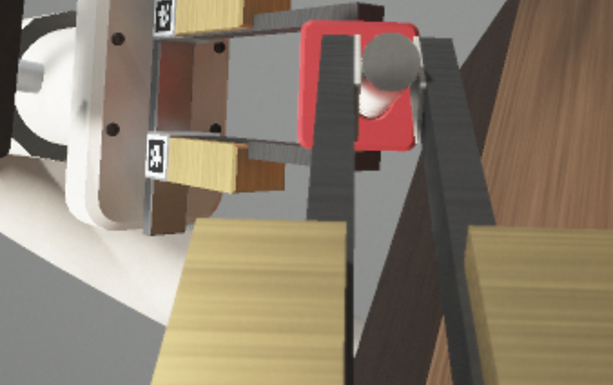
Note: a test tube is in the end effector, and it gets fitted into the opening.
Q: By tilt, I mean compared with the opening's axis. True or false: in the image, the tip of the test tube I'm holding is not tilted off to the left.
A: False
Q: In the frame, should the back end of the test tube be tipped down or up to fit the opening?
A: down
